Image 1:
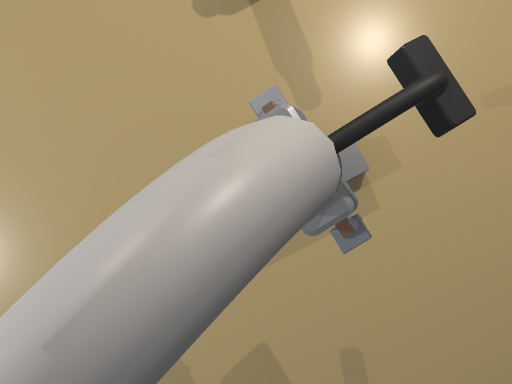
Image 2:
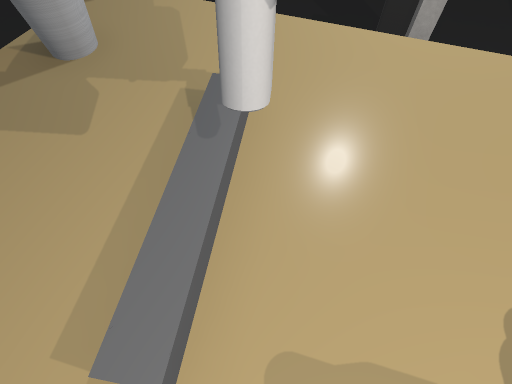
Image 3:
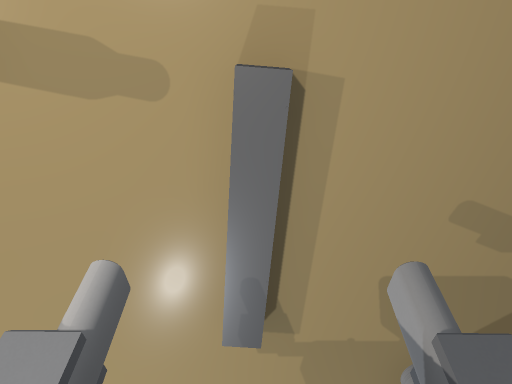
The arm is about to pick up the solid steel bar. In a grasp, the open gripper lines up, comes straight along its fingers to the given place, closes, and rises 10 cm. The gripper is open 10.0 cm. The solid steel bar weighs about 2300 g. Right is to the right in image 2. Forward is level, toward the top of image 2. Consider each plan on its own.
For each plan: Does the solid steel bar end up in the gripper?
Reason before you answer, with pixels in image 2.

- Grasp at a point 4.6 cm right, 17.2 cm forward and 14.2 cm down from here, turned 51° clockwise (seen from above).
Open fingertips: [219, 70] and [274, 126]
Their height above the table: 1.5 cm
Way in: clear.
The fingers overlap it by 1.8 cm from their tips.
They meet a corner or a slope.
That's too steep for friction to hold.
Answer: No.

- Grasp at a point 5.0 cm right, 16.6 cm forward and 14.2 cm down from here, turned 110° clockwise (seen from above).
Open fingertips: [223, 133] and [269, 71]
Their height above the table: 1.5 cm
Way in: a finger hits the solid steel bar at [233, 130].
Answer: No.
